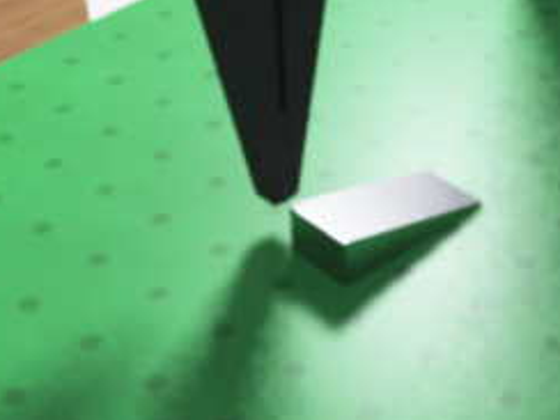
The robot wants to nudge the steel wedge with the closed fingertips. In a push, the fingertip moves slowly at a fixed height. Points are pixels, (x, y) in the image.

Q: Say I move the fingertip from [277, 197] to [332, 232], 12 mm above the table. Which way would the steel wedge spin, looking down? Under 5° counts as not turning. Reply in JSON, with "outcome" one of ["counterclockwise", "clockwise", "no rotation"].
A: {"outcome": "counterclockwise"}
